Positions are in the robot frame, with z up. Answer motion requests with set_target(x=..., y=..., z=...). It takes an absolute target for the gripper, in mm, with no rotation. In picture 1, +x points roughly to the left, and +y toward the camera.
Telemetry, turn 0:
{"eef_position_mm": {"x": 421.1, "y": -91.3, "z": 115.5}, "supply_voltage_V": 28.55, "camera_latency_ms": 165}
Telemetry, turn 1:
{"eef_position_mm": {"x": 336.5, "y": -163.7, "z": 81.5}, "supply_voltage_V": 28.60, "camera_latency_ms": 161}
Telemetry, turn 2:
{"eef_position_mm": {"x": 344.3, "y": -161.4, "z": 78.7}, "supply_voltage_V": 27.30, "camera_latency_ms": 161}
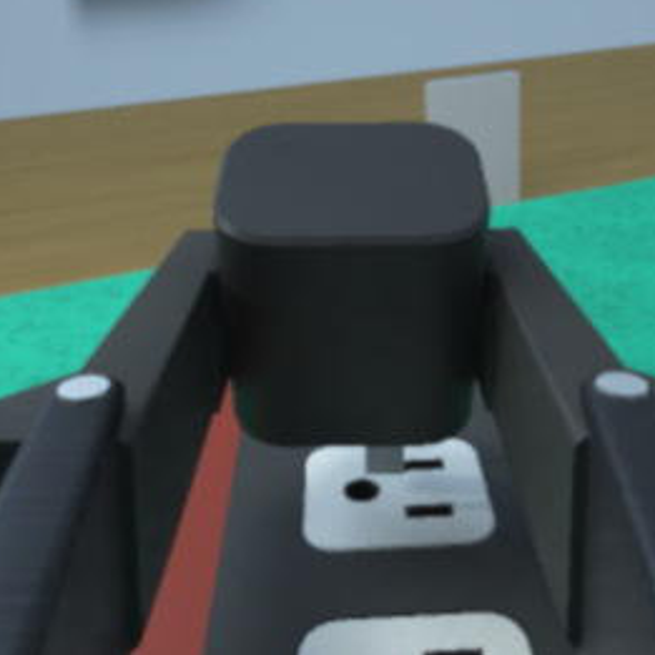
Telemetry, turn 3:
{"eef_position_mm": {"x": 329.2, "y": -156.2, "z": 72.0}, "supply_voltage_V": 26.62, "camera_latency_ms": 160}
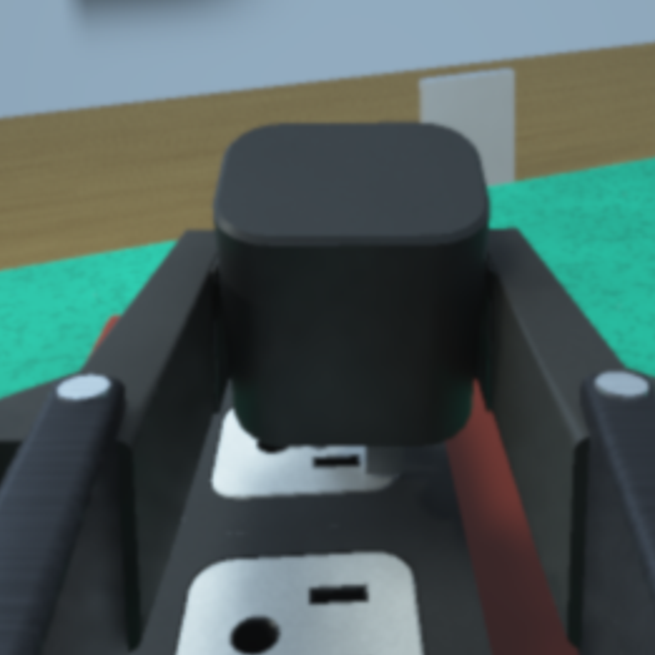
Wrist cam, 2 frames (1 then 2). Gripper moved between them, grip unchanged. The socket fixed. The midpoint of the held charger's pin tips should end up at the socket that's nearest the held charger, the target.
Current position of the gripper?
{"x": 329.2, "y": -156.2, "z": 72.0}

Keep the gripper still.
set_target(x=329.2, y=-156.2, z=72.0)
